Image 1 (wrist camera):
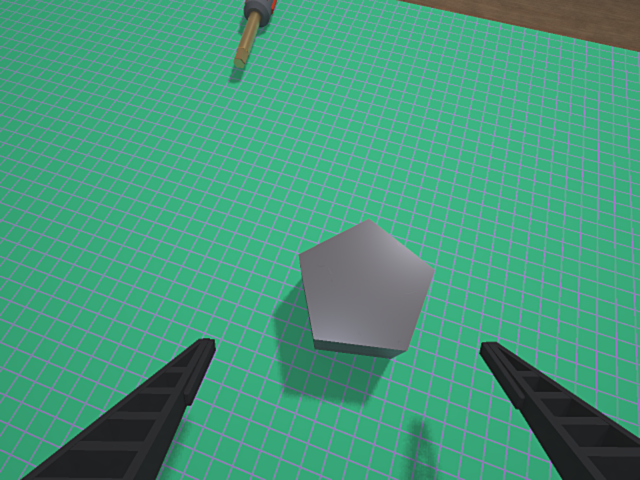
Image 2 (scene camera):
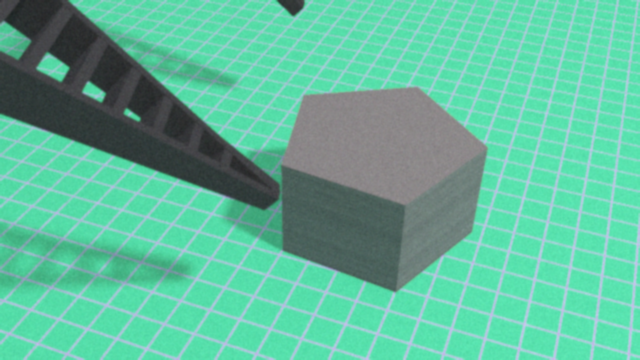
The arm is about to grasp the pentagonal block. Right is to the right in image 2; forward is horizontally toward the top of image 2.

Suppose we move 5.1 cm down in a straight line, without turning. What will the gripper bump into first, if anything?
The table
